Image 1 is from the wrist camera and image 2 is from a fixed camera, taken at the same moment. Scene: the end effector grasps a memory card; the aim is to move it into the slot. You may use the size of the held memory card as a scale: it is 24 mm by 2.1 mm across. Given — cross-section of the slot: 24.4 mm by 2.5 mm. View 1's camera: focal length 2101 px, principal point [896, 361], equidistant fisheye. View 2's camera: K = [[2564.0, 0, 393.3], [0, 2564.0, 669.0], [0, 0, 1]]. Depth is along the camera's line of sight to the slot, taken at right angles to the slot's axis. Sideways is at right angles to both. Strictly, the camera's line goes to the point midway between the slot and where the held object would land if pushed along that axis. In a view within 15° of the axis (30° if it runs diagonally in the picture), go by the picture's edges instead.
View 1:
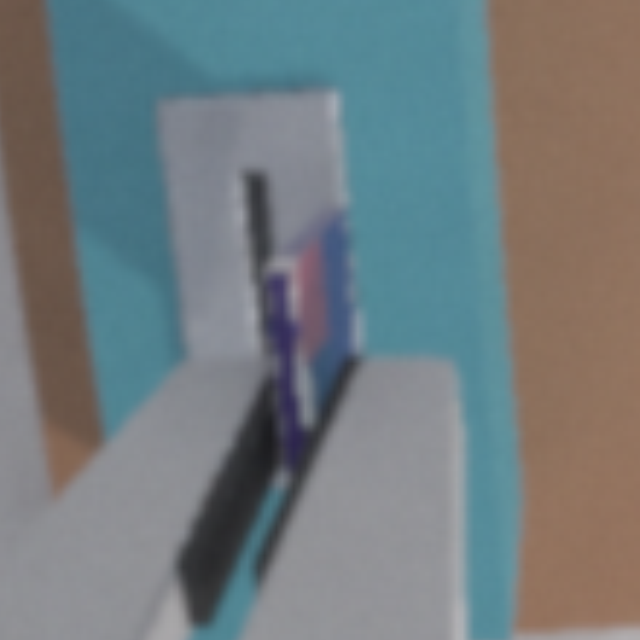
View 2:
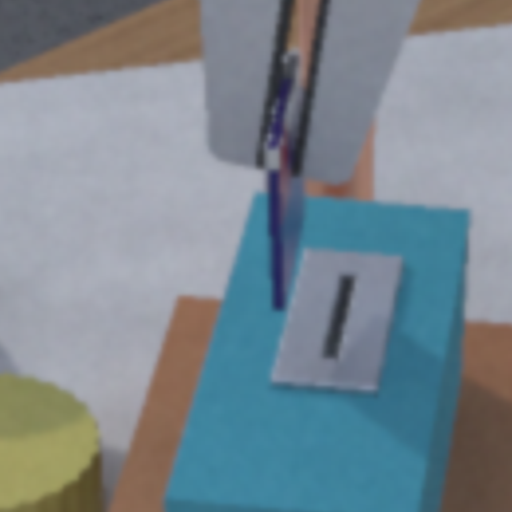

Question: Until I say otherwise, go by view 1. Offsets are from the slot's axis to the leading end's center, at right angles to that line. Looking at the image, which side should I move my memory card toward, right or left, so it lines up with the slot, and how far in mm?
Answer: Left, 8.2 mm

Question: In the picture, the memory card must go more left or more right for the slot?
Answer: More left

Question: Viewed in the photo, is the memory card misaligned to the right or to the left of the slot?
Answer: Right

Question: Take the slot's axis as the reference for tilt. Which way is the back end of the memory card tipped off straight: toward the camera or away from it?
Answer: The back end is tipped toward the camera.

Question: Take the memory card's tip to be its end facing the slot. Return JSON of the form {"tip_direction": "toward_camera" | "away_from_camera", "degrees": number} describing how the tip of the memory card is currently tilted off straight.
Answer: {"tip_direction": "away_from_camera", "degrees": 8}

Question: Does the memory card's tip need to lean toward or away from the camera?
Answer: It needs to lean toward the camera.

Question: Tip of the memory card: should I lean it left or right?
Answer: Left.

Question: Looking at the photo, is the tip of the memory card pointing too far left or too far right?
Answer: It's pointing too far right.

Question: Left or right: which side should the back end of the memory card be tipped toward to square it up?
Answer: Right
